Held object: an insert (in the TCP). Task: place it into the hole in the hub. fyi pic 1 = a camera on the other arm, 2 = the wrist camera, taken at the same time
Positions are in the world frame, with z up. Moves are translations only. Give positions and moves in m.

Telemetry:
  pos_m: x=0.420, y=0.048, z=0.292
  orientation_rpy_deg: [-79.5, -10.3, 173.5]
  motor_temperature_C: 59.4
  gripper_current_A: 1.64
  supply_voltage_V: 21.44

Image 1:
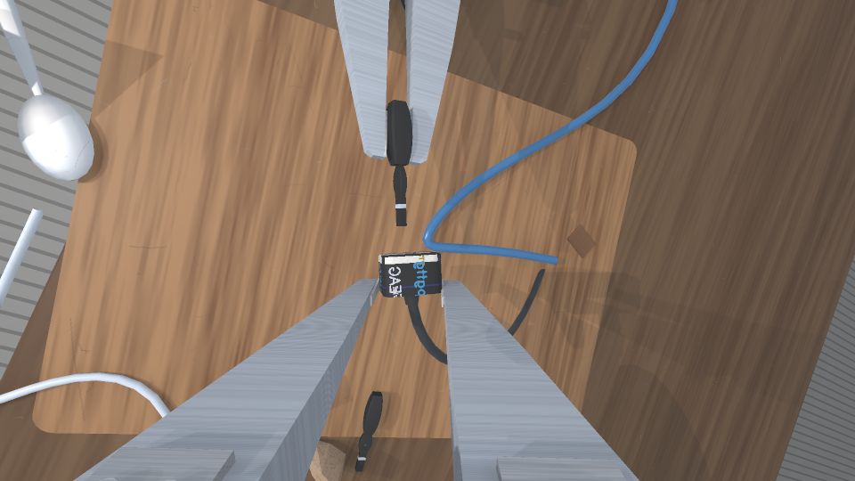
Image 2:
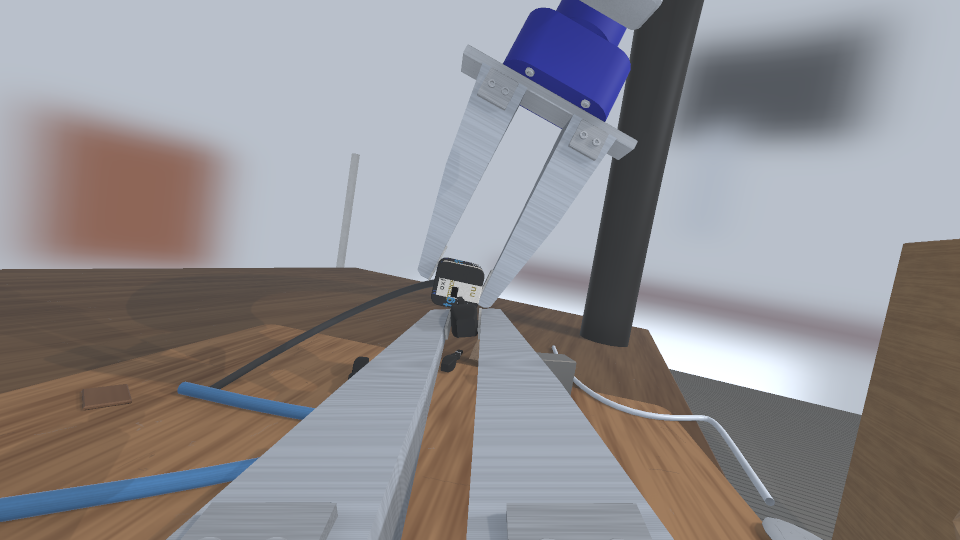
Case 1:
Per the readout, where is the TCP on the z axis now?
0.292 m
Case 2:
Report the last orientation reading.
[-79.5, -10.3, 173.5]
